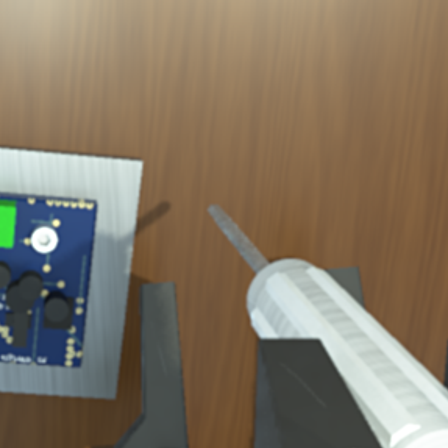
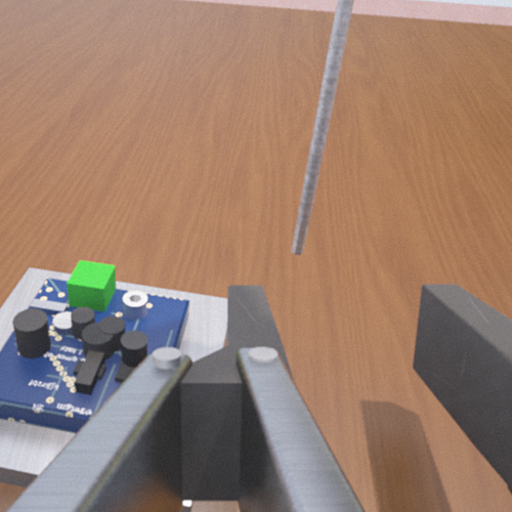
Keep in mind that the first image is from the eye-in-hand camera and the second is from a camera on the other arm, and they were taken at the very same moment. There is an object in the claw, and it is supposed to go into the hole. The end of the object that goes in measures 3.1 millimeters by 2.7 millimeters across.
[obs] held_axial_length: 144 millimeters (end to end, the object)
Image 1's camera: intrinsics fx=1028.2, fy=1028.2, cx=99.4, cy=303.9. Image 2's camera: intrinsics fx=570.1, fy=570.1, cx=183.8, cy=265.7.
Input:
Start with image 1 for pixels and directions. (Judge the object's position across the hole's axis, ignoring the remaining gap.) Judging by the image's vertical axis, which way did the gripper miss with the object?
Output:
Up
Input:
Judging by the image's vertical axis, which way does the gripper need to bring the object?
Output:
Down
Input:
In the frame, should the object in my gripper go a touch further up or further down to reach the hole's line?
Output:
down
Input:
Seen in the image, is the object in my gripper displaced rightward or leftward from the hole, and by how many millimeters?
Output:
Rightward, 40 mm
